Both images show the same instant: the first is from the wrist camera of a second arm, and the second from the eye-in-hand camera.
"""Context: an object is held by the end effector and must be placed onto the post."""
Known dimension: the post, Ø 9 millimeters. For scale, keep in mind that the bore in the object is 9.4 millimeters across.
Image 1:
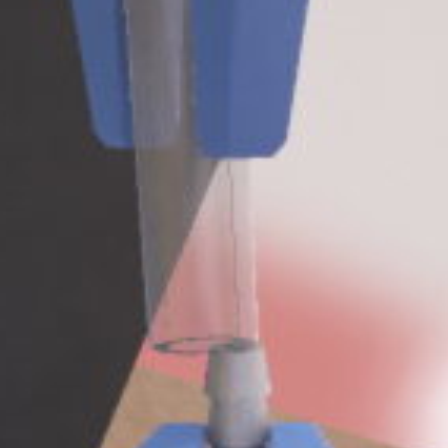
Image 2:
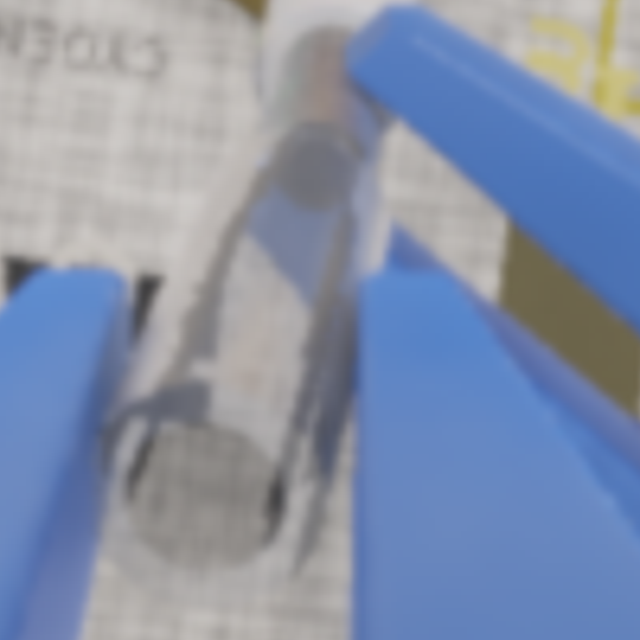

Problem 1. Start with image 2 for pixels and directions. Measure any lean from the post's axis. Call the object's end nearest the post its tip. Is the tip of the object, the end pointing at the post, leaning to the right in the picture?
Yes
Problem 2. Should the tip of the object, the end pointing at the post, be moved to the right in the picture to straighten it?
No
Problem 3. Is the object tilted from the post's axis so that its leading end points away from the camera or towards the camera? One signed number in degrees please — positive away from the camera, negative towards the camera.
-1
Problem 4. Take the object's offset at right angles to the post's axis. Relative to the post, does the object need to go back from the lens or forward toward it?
Forward toward the lens, 4.2 mm.
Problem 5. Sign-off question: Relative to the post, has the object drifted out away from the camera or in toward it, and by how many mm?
Out away from the camera, 4.2 mm
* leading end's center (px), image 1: [204, 345]
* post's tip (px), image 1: [236, 346]
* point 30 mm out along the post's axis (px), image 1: [231, 109]
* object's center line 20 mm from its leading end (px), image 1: [194, 188]
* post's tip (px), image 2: [318, 166]
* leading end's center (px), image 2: [294, 219]
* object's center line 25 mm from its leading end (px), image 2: [257, 335]
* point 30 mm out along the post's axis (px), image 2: [297, 300]
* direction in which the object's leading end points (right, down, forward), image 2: [0.09, -0.37, 0.92]
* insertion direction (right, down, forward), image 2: [0.04, -0.37, 0.93]
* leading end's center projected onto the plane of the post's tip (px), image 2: [295, 217]
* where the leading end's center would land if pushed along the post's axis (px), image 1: [204, 348]
